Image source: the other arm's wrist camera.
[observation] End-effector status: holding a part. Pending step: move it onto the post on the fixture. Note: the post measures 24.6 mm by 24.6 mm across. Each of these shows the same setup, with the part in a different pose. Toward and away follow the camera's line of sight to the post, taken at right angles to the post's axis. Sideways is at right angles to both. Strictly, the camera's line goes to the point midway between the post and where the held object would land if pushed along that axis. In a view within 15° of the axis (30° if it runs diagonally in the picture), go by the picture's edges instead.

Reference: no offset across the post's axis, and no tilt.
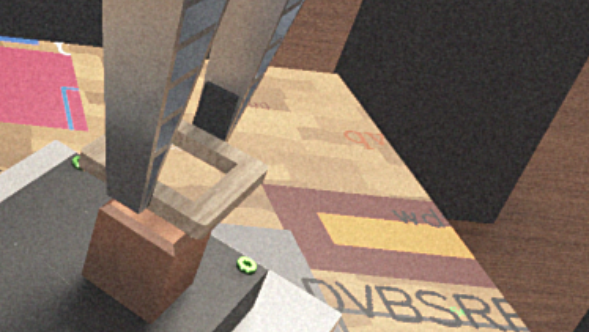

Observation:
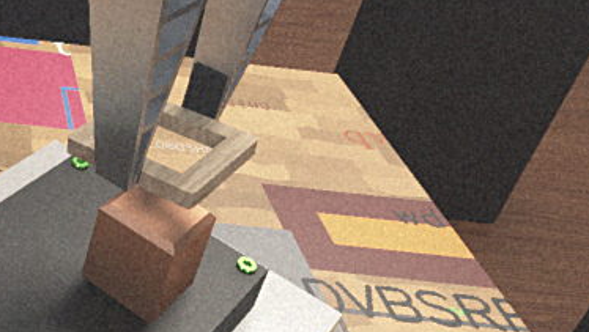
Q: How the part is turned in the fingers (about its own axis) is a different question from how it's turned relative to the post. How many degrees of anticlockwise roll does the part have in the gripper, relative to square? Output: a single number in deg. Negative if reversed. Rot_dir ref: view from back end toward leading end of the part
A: 0.0
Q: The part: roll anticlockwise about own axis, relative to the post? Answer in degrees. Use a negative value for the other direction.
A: 0.0
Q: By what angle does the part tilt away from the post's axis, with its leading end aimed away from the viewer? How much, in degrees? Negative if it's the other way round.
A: -2.6
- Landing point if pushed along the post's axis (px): (146, 198)

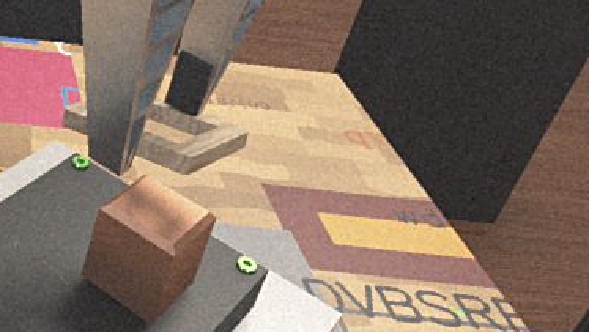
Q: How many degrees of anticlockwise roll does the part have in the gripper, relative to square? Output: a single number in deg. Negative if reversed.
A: 1.5
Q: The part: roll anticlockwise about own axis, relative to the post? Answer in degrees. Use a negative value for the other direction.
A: 0.0
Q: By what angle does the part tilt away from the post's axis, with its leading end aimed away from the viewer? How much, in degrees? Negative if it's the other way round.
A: -14.8
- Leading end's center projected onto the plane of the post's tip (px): (136, 192)
